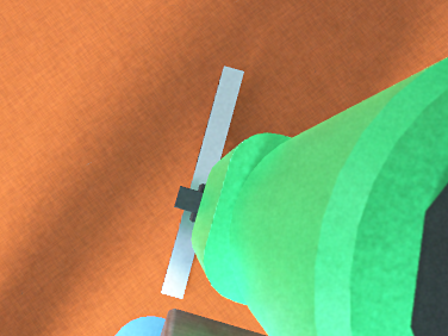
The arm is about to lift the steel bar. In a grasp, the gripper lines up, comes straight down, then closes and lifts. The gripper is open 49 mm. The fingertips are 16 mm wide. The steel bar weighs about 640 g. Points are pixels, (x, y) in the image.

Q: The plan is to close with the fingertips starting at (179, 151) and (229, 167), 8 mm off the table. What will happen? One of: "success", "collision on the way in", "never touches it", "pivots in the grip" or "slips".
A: success
